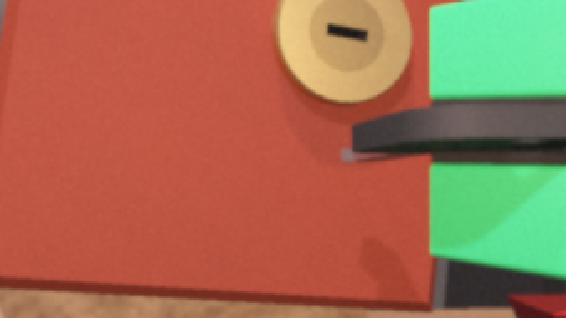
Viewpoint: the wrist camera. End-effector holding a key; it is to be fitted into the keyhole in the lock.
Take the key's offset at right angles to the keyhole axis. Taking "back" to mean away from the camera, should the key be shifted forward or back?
back

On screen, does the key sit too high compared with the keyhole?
No

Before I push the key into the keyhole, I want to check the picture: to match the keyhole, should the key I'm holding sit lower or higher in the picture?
higher

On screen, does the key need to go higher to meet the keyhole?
Yes

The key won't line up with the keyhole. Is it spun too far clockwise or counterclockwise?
It's spun 7.6° too far counterclockwise.

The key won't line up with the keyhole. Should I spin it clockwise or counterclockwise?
Spin it 7.6° clockwise.

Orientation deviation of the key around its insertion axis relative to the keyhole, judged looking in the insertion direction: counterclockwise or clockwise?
counterclockwise
